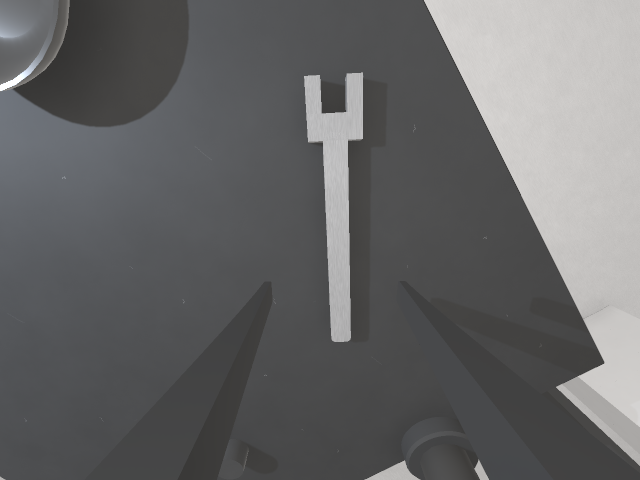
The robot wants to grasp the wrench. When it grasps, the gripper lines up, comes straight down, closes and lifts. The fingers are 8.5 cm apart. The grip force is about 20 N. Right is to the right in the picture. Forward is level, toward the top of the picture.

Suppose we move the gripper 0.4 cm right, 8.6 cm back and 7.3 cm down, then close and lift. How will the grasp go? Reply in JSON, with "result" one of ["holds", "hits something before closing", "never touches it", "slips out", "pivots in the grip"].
{"result": "pivots in the grip"}

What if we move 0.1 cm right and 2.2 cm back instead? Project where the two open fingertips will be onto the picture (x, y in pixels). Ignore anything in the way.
[275, 318] and [396, 318]

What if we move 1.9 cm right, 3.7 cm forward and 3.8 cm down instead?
[302, 224] and [411, 223]

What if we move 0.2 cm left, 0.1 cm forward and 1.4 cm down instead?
[272, 280] and [388, 279]

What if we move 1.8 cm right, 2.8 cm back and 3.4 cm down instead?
[302, 300] and [403, 299]
